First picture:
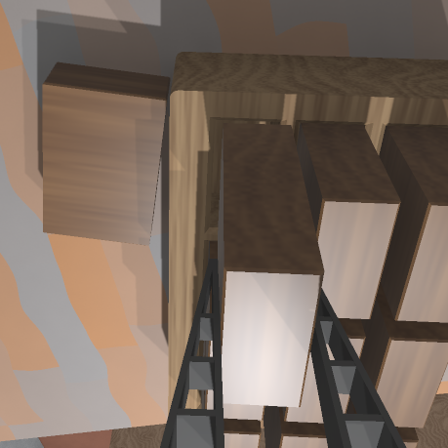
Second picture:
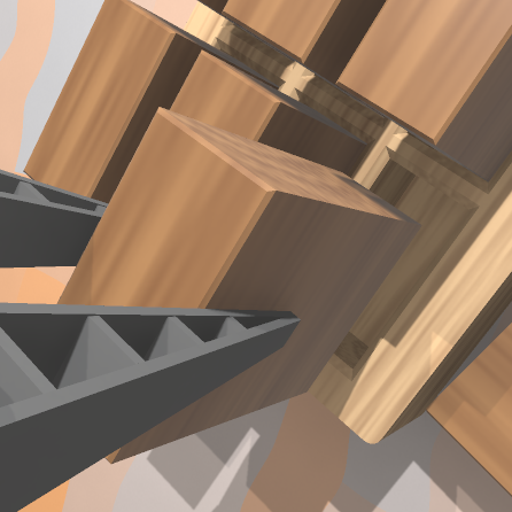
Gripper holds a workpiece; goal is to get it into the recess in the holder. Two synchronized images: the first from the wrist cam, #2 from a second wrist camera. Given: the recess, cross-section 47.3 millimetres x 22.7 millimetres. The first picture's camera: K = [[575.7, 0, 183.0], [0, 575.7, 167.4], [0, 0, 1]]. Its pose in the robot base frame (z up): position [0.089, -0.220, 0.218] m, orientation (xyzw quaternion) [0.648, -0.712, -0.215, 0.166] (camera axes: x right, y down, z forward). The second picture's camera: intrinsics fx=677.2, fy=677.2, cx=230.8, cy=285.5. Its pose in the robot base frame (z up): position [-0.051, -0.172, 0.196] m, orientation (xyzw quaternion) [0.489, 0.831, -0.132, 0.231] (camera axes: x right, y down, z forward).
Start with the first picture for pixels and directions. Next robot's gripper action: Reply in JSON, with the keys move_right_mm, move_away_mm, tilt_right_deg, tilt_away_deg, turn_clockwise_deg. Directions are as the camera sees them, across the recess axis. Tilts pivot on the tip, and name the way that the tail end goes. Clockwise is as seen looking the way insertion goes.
{"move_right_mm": -3.1, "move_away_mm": 6.7, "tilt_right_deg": 1, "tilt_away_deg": 0, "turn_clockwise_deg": 1}
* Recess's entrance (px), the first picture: (243, 180)
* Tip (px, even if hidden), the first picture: (252, 183)
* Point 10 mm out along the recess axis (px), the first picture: (244, 195)
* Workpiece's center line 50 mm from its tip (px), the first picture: (260, 283)
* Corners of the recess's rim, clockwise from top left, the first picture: (215, 122), (280, 124), (267, 232), (209, 230)
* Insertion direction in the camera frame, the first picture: [0.04, -0.52, 0.85]
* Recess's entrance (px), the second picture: (368, 265)
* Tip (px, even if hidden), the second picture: (325, 284)
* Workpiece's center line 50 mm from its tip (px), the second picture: (211, 287)
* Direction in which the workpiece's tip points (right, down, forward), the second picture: [0.50, -0.01, 0.86]
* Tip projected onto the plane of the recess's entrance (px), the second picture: (345, 283)
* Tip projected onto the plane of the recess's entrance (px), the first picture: (249, 164)
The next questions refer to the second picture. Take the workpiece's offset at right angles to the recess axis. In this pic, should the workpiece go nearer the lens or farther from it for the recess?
Nearer
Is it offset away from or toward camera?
Away
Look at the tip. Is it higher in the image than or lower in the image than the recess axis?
Lower
